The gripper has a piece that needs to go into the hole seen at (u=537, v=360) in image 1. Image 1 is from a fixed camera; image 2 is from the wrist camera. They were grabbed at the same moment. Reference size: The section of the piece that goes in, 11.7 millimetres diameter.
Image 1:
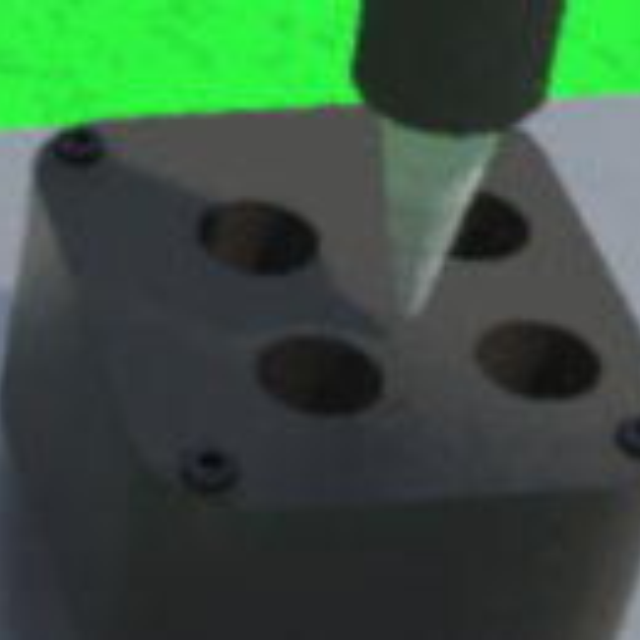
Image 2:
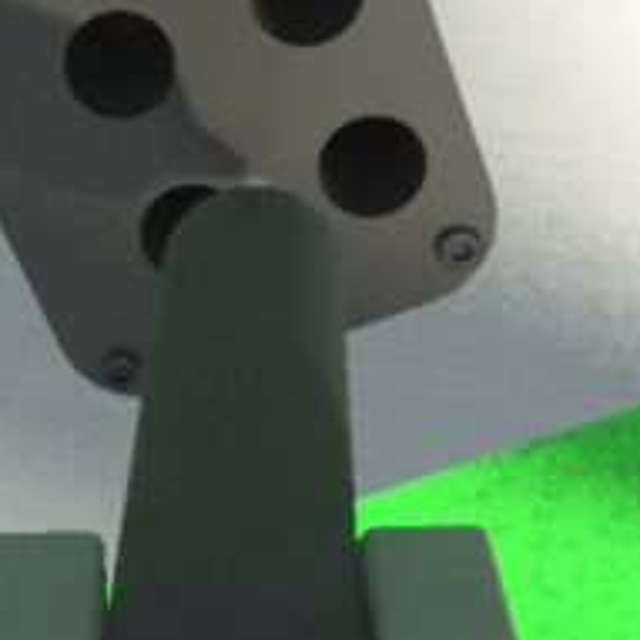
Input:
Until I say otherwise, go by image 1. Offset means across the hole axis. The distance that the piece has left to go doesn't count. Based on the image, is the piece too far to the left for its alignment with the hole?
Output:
Yes

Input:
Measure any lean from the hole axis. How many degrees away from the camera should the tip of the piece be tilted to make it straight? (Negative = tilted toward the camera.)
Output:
2°

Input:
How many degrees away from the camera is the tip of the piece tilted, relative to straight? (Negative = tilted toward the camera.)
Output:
-2°

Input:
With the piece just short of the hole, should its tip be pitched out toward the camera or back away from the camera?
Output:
Back away from the camera

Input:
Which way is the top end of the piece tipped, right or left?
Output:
It's tipped left.
